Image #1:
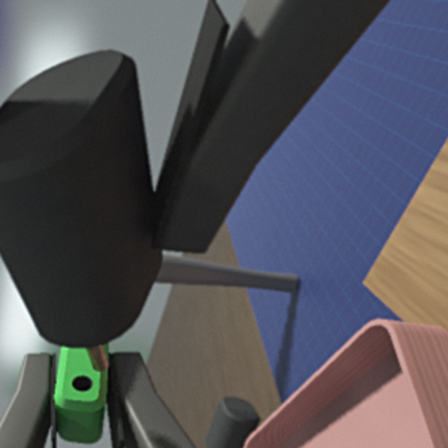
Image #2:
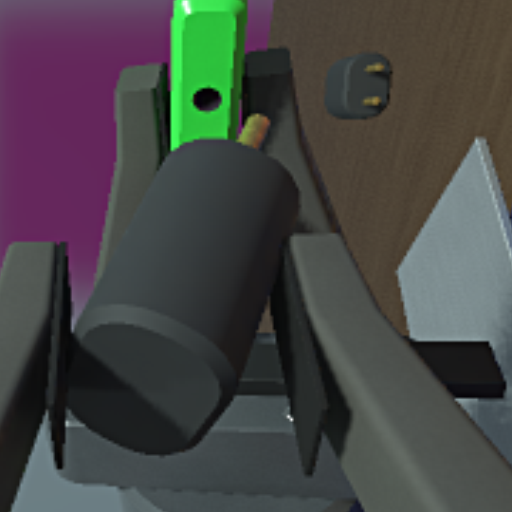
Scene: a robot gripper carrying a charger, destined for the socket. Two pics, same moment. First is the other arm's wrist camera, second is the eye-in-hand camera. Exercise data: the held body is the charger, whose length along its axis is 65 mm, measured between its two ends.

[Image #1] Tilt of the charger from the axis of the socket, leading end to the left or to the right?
right

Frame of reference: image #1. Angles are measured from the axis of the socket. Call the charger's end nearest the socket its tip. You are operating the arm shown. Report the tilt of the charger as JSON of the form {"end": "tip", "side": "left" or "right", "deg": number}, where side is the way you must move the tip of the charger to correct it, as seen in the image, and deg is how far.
{"end": "tip", "side": "left", "deg": 14}

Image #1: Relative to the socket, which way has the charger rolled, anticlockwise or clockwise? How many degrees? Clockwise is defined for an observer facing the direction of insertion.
18 deg clockwise

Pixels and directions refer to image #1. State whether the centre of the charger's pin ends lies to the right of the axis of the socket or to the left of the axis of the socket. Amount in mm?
7.4 mm right

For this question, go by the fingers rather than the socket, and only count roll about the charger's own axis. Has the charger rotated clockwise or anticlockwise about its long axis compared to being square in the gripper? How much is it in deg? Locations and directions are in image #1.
17 deg clockwise
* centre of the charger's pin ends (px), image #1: (112, 339)
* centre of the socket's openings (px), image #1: (84, 358)
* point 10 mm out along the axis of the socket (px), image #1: (85, 335)
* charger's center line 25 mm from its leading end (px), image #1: (92, 273)
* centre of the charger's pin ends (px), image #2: (241, 155)
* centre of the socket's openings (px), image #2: (205, 137)
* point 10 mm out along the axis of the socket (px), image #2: (203, 164)
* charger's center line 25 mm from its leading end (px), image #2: (206, 233)
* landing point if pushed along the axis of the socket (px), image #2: (241, 134)
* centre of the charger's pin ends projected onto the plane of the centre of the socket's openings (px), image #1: (110, 357)
